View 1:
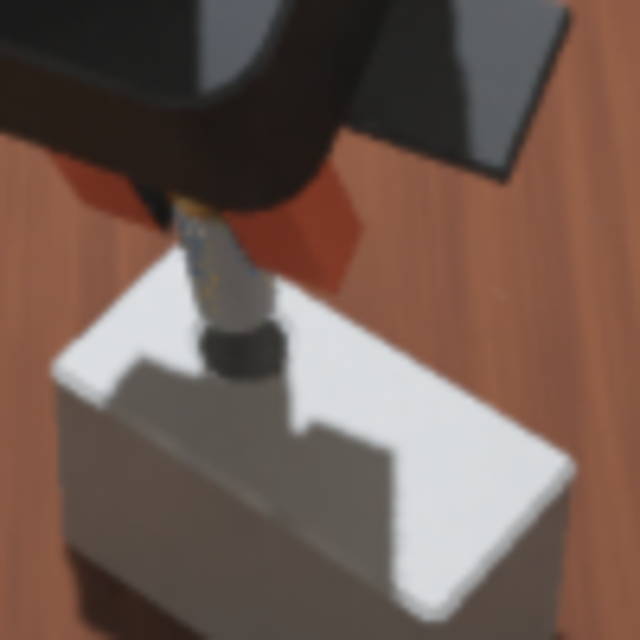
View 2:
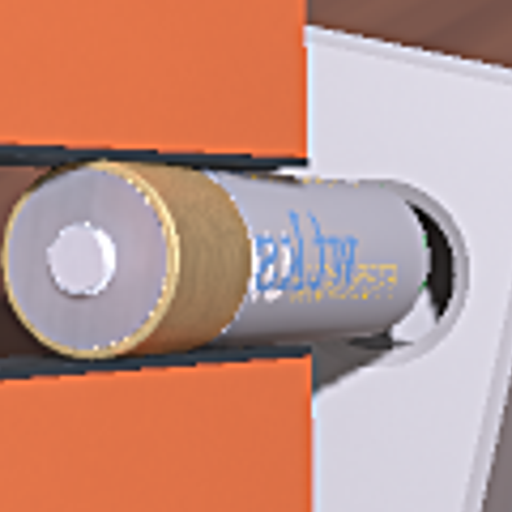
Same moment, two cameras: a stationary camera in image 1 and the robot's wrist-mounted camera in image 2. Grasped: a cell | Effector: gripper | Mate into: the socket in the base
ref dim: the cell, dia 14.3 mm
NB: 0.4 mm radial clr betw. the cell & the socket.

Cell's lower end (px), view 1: (236, 294)
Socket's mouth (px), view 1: (243, 339)
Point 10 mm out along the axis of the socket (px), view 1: (244, 300)
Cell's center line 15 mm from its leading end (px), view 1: (227, 250)
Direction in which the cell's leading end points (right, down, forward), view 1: [0.09, 0.58, 0.81]
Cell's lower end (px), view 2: (357, 259)
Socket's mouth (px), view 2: (376, 273)
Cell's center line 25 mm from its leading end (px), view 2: (238, 259)
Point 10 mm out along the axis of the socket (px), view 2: (357, 274)
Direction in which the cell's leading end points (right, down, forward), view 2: [0.34, -0.02, 0.94]
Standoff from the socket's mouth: 10.7 mm
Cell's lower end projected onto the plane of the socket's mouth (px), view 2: (377, 258)
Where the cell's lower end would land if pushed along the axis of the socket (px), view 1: (236, 336)
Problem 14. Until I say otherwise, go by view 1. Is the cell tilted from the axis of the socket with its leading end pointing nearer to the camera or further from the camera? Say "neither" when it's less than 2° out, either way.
Further
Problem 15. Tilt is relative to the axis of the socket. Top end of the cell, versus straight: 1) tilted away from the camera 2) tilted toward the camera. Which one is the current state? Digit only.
2
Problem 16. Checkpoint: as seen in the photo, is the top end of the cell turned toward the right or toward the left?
left
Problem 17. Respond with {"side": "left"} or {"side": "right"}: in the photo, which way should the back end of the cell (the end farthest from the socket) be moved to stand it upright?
{"side": "right"}
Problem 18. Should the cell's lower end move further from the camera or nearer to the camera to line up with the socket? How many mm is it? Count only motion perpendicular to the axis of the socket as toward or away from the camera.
0.7 mm nearer
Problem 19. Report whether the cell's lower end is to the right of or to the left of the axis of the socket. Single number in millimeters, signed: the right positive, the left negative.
-1.2
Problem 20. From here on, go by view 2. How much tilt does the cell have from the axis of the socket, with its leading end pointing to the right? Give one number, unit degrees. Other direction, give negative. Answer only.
13
